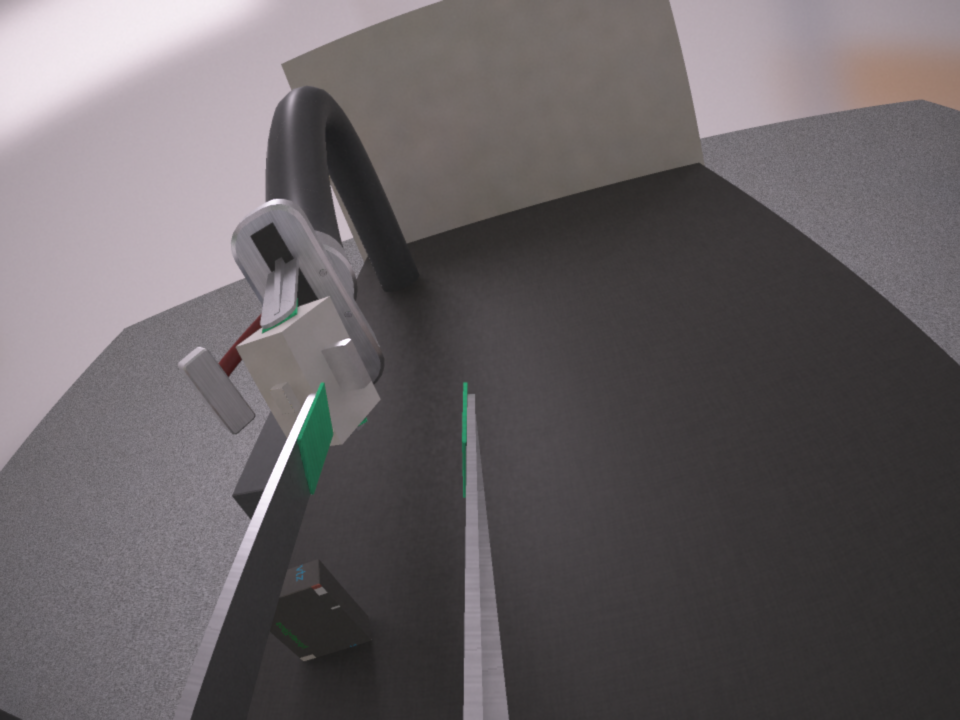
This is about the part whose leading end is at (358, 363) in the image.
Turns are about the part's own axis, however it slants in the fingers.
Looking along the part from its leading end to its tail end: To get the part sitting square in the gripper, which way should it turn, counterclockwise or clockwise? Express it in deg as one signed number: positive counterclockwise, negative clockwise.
8
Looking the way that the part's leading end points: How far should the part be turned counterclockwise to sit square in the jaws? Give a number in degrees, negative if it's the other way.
-8
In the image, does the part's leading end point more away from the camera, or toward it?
toward
